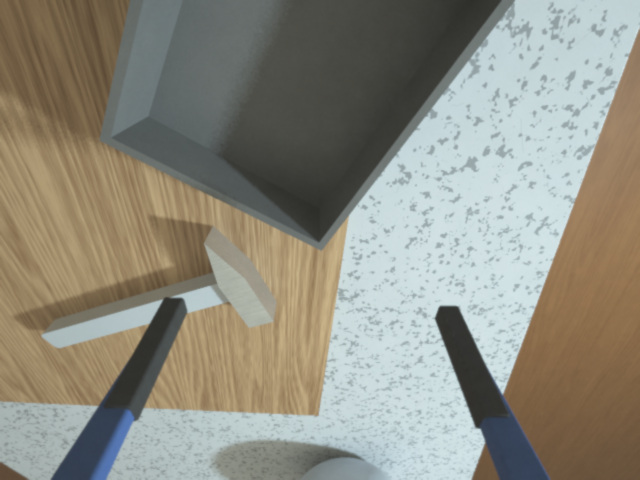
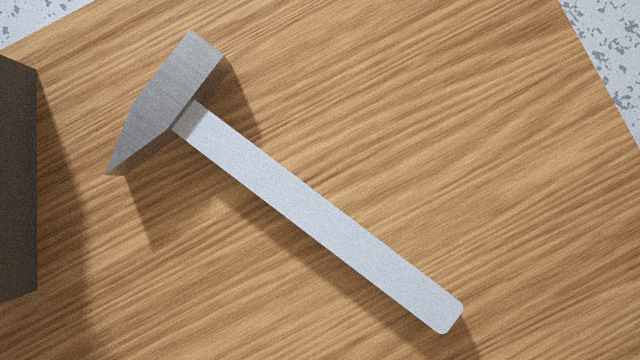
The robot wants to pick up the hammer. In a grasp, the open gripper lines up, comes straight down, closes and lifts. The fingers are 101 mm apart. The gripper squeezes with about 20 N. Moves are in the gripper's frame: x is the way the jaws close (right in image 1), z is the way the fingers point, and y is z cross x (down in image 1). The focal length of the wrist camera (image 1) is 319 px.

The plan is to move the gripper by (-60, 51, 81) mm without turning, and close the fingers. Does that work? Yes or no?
Yes

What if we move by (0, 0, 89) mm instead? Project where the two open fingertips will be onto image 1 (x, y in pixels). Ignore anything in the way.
(235, 200) and (395, 206)
